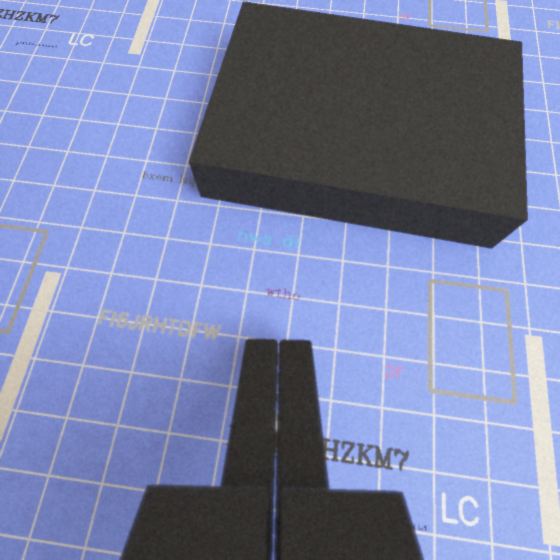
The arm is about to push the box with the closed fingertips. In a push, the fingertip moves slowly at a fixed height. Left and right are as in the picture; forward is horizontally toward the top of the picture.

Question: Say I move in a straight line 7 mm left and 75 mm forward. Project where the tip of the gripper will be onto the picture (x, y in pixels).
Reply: (260, 146)

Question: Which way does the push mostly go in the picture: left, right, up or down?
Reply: up

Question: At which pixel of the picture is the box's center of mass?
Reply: (361, 119)

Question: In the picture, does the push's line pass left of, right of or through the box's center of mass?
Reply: Left of it

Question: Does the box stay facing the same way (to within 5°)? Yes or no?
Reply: No

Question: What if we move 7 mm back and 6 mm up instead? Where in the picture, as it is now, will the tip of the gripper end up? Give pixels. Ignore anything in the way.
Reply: (278, 373)

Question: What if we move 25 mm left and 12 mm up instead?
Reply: (184, 342)

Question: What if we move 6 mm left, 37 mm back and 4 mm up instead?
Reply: (256, 490)

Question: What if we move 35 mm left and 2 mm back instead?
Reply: (162, 356)

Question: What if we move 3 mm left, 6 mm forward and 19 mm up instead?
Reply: (268, 315)

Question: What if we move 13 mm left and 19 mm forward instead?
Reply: (236, 289)
